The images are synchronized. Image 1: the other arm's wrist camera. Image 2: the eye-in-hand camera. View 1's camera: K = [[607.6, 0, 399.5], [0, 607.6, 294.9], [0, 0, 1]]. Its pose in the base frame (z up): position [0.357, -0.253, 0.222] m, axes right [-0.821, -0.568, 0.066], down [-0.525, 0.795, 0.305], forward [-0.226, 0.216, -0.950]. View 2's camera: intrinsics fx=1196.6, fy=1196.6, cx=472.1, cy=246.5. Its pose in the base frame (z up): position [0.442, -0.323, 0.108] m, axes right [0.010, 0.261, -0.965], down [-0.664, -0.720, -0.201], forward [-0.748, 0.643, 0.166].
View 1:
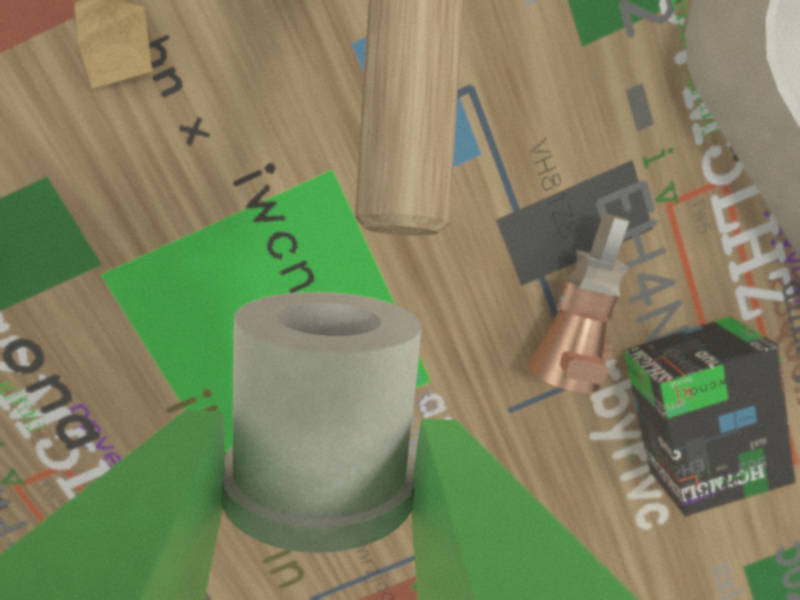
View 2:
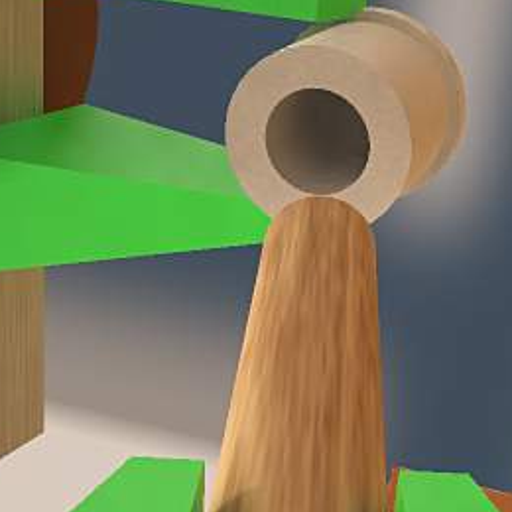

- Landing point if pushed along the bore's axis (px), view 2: (348, 217)
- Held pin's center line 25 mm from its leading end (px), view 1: (413, 36)
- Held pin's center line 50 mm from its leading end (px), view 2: (301, 484)

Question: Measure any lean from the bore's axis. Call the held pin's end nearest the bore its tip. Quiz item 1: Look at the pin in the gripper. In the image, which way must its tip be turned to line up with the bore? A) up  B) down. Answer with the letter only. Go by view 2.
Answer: B

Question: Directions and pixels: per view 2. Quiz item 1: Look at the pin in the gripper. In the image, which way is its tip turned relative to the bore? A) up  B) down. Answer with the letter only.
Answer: A

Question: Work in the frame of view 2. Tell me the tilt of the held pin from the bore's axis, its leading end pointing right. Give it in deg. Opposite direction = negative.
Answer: -17
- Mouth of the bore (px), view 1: (329, 318)
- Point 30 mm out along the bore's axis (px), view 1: (344, 60)

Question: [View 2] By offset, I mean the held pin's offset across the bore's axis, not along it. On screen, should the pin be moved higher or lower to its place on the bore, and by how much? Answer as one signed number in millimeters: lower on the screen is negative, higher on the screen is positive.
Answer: +9 mm

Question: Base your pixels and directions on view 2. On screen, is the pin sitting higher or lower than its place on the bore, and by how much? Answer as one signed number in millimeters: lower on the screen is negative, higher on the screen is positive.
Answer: -9 mm
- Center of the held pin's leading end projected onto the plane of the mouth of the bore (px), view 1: (394, 310)
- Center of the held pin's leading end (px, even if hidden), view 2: (320, 244)

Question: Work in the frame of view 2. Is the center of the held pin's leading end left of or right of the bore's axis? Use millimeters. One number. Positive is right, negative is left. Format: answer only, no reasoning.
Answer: 4

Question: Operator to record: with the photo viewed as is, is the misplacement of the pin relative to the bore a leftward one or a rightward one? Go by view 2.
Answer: Rightward
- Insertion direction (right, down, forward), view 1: [-0.09, 0.96, 0.27]
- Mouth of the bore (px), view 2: (317, 142)
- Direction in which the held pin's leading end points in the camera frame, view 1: [-0.06, 1.00, -0.01]
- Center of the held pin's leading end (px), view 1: (401, 230)

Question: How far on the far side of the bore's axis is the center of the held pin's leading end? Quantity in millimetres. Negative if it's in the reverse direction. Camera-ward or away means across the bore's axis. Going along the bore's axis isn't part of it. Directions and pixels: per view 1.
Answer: 5

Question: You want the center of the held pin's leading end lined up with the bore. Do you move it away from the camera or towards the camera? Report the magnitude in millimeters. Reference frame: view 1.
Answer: Towards, 5 mm
